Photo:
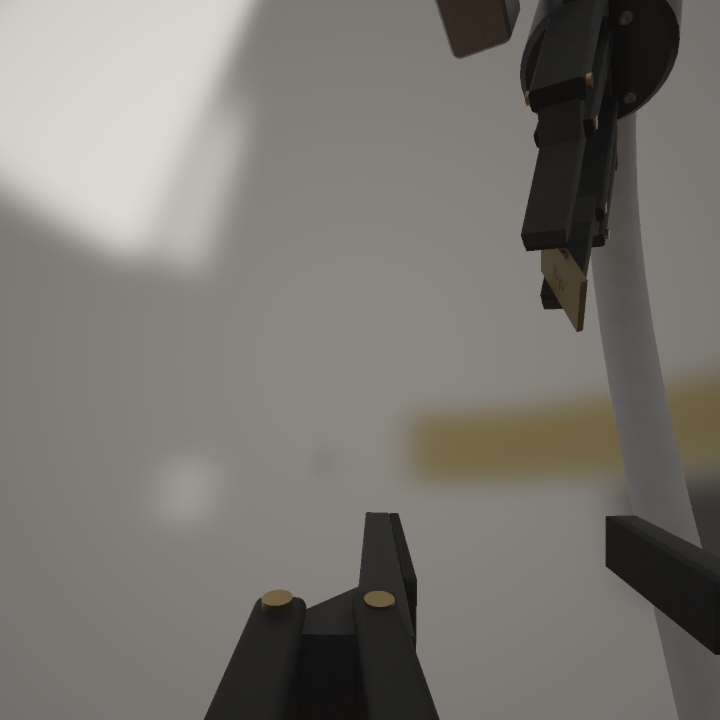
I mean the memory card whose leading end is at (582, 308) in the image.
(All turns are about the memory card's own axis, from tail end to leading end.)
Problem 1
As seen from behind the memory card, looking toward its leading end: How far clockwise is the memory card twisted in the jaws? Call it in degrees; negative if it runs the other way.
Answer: -10
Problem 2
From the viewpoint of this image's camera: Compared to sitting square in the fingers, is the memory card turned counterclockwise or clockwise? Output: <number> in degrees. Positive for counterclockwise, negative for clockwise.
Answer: -10
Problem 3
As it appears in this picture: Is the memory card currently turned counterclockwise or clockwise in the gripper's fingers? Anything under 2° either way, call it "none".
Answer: Clockwise
